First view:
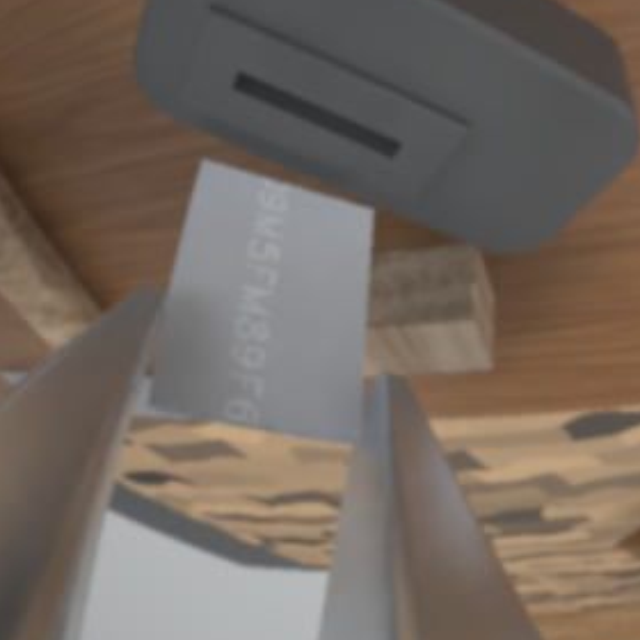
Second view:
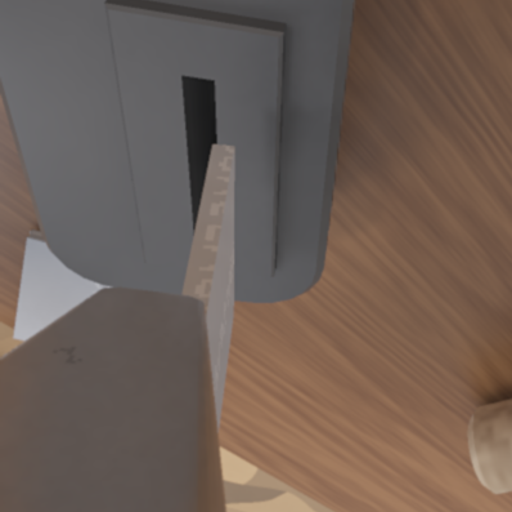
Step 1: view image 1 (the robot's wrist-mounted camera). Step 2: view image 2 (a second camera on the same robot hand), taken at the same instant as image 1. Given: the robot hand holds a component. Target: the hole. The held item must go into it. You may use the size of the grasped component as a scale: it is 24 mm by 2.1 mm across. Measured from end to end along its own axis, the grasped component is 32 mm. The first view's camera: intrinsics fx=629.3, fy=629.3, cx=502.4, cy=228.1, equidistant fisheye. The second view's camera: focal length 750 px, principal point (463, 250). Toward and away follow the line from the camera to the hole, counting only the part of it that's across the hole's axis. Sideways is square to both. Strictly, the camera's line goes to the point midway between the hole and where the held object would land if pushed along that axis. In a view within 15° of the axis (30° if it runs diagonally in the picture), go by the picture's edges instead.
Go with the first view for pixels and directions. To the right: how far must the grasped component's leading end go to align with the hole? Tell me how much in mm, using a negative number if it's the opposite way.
0.5
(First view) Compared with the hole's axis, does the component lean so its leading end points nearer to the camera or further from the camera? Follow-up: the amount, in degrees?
Nearer, 6°
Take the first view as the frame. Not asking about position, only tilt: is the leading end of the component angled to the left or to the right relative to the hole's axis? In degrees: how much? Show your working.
Leading end at (287, 188)
30 mm back along its center line: (257, 410)
If it were straight, that would be at (226, 394)
The difference has a component of 34.3 px to the right
At about 9.27 px/mm, that's 34.3 / 9.27 = 3.7 mm
Its rear end leans asin(3.7 / 30) = 7° that way, so its leading end points to the left
Answer: Left, 7°
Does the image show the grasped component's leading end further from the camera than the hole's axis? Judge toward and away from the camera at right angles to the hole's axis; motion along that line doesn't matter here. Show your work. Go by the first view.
The first view: leading end at (287, 188), hole at (317, 115)
The second view: leading end at (224, 235), hole at (203, 166)
Let g be the gap along the axis, d the offset away from the first view's camera, and s the offset to the right in the first view
s ≈ -0.5 mm
In the first view it looks 10.3 mm out along the axis: 0.66 g + 0.75 d = 10.3
In the second view it looks 6.7 mm out along the axis: 0.69 g - 0.24 d - 0.68 s = 6.7
Solving: g = 10.7 mm, d = 4.3 mm
Answer: Yes
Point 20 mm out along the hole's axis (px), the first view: (280, 223)
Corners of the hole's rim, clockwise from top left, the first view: (238, 70), (403, 143), (393, 159), (231, 88)
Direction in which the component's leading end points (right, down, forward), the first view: [-0.05, -0.83, 0.55]
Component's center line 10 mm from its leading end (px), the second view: (214, 298)
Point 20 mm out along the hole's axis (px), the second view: (162, 296)
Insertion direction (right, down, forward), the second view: [-0.03, -0.74, 0.68]
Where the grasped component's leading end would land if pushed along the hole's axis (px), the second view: (241, 171)
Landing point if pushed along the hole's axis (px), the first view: (306, 136)
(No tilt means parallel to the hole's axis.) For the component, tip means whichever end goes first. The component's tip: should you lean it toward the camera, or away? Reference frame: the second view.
toward
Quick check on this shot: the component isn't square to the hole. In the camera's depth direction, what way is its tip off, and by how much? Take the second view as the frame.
Away from the camera, 8°
